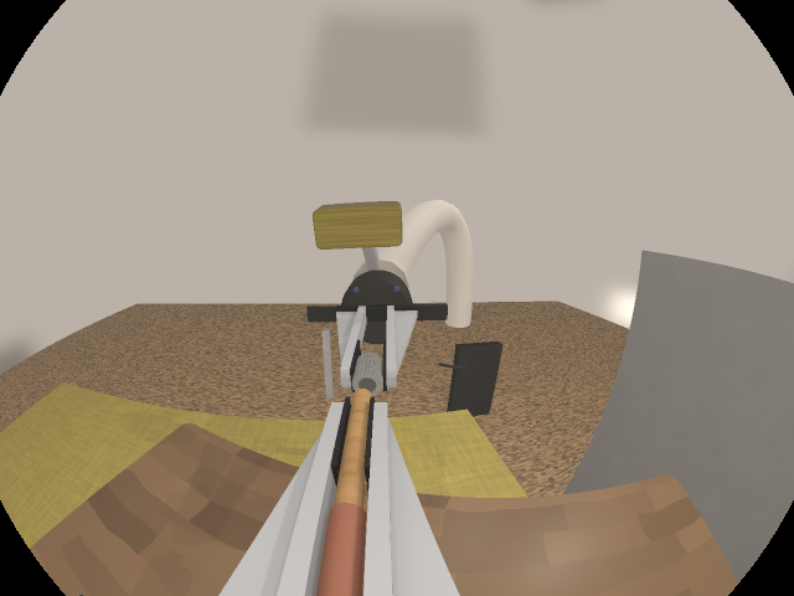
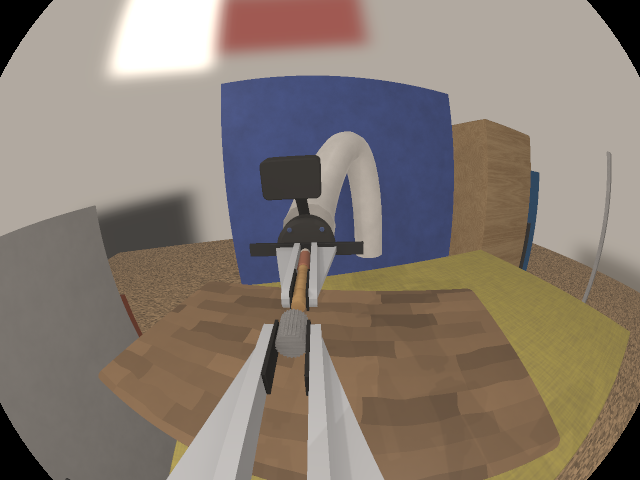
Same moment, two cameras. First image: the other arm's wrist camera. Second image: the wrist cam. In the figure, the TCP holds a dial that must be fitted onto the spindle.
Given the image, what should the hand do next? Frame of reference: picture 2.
Move the dial 1.0 mm right and 1.6 mm toward the camera. Then slide it straight on.
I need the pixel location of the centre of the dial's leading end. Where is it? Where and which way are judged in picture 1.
(367, 385)
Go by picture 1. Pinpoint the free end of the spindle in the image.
(362, 396)
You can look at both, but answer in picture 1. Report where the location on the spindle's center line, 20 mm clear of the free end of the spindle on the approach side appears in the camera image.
(365, 373)
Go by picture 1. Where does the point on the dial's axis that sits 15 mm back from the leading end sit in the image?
(369, 369)
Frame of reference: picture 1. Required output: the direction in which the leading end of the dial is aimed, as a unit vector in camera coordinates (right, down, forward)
[0.03, 0.26, -0.97]
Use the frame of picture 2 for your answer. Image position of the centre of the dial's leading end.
(294, 320)
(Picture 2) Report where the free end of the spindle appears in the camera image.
(298, 307)
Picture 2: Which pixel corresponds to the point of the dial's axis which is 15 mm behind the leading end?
(292, 338)
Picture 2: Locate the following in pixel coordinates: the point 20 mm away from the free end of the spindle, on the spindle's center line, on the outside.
(295, 328)
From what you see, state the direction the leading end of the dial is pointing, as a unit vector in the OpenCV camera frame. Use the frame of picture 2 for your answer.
[-0.02, -0.25, 0.97]
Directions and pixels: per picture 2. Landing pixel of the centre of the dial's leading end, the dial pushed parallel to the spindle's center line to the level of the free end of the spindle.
(296, 309)
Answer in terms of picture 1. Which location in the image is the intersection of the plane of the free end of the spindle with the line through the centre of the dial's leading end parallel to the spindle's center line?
(365, 398)
